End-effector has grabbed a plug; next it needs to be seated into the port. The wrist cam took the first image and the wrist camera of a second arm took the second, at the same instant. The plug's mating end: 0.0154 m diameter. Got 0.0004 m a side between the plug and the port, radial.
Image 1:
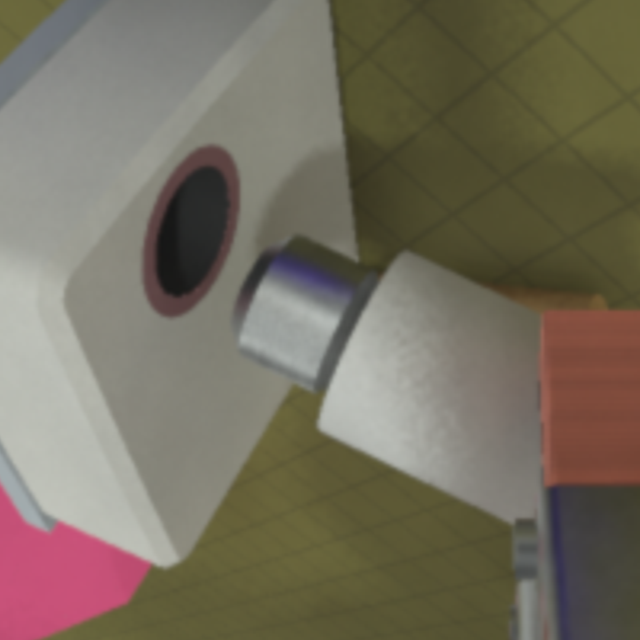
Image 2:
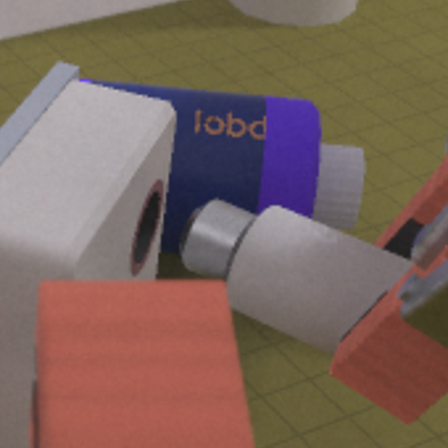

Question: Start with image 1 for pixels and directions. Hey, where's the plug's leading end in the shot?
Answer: (253, 287)
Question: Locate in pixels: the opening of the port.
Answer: (193, 232)
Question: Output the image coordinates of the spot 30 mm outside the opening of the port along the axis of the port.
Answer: (426, 305)
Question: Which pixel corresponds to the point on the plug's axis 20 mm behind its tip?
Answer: (412, 364)
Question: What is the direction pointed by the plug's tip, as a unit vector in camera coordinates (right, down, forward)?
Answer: [-0.90, -0.43, 0.03]
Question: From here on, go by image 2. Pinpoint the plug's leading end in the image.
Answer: (193, 230)
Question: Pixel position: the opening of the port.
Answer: (147, 227)
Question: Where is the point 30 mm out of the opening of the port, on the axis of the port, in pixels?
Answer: (289, 265)
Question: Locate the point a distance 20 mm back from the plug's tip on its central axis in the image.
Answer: (281, 269)
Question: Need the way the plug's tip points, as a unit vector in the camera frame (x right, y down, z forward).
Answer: [-0.78, -0.40, 0.48]
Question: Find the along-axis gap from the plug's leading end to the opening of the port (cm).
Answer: 1.0
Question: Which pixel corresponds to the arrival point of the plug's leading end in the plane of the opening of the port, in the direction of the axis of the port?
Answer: (146, 217)
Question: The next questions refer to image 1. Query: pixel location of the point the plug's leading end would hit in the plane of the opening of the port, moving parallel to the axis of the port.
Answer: (180, 262)
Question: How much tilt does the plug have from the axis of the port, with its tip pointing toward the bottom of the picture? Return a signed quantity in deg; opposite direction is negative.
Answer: -8
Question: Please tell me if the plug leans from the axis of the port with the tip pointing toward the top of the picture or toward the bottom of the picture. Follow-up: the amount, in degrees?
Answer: 8° up
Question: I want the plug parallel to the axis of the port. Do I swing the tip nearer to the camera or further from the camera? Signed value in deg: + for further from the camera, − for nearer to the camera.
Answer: 12
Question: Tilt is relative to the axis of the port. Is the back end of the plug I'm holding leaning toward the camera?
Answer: No.
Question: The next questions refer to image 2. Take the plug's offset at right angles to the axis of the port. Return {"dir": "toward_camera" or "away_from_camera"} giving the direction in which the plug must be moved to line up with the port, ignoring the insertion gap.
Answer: {"dir": "away_from_camera"}
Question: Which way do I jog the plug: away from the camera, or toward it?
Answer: away
